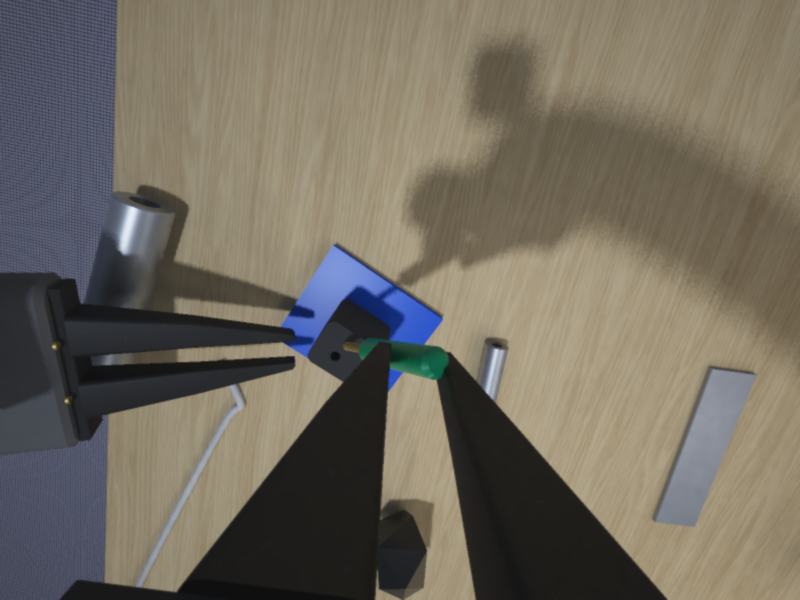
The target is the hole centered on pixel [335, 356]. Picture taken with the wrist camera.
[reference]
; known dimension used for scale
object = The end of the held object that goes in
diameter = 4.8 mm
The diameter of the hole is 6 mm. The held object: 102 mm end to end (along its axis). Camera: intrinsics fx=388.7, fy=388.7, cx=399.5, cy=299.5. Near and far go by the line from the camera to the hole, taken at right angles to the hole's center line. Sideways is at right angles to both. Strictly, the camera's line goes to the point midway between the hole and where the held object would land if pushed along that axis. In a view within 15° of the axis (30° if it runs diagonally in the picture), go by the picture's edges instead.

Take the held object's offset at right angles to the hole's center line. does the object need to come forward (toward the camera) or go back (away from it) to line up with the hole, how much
back, 9.5 mm

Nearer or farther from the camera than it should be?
nearer

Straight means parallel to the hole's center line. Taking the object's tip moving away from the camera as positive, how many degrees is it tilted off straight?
27°

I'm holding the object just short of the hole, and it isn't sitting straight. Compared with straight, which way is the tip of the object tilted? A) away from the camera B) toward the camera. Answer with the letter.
A

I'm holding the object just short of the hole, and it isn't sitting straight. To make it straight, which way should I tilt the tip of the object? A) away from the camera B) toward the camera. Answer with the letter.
B

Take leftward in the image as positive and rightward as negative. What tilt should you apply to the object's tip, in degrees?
-20°

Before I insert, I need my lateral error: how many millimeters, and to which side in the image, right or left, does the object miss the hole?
1.6 mm, right

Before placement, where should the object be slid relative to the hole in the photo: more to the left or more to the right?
It should be slid more to the left.

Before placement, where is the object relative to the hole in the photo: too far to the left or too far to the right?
It's too far to the right.
